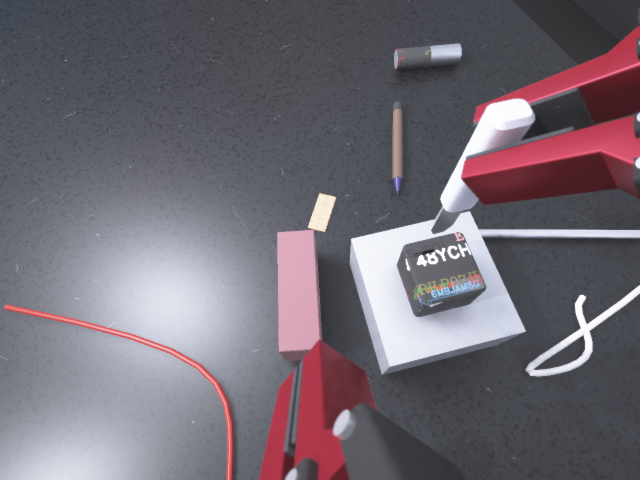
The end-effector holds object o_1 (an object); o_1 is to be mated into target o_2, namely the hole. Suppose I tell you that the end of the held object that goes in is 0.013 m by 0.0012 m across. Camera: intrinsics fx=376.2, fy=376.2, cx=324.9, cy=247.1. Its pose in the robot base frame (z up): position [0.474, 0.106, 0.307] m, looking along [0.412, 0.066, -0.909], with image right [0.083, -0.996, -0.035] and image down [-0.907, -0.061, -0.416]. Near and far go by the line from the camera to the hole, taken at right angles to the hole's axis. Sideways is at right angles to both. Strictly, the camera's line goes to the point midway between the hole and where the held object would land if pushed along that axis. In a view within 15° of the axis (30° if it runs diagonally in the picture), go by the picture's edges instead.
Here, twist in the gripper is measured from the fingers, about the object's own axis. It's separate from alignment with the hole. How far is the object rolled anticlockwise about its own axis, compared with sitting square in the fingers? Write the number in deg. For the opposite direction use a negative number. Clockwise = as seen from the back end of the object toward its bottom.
32

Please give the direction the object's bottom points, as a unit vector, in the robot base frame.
[0.04, 0.01, -1.00]

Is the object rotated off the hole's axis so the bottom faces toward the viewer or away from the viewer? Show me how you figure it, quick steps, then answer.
Bottom at (437, 232)
50 mm back along its center line: (465, 188)
If it were straight, that would be at (463, 184)
The difference has a component of 3.1 px toward the viewer
At about 1.79 px/mm, that's 3.1 / 1.79 = 1.7 mm
Its back end leans asin(1.7 / 50) = 2° that way, so its bottom points away from the viewer
Final answer: Away

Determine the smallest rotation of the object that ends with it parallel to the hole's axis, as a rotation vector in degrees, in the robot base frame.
[-1, 3, 0]

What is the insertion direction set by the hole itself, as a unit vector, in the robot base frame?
[0.00, 0.00, -1.00]

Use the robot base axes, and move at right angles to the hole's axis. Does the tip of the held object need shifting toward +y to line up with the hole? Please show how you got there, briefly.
Move to the right ≈ -1.7 mm, along [-0.43, -0.90, 0.00]
Move away from the viewer ≈ -2.0 mm, along [0.90, -0.43, 0.00]
y: -1.7 × -0.9 + -2.0 × -0.43 = 2.4 mm
Final answer: Yes

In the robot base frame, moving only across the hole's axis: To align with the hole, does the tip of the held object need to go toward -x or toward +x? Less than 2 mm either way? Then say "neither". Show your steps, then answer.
Move to the right ≈ -1.7 mm, along [-0.43, -0.90, 0.00]
Move away from the viewer ≈ -2.0 mm, along [0.90, -0.43, 0.00]
x: -1.7 × -0.43 + -2.0 × 0.9 = -1.1 mm
Final answer: neither

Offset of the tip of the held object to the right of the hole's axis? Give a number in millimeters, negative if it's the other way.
1.7

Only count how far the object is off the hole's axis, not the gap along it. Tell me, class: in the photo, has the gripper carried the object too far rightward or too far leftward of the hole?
It has carried it too far rightward.

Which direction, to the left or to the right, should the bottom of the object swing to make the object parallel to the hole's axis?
Right

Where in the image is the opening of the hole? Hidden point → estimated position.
(424, 252)

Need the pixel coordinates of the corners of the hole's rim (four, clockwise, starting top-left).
(413, 253), (434, 248), (435, 252), (414, 257)

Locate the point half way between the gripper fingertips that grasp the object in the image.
(480, 155)

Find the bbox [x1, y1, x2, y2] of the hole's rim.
[413, 248, 435, 257]

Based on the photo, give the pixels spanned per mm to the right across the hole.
1.6

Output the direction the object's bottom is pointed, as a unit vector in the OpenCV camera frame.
[0.03, 0.37, 0.93]

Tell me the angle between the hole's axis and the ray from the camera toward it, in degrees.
27

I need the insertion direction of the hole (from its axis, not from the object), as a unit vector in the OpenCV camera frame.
[0.03, 0.42, 0.91]

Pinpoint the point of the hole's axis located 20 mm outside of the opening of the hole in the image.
(431, 239)

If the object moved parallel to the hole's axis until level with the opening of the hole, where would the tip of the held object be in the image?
(427, 251)
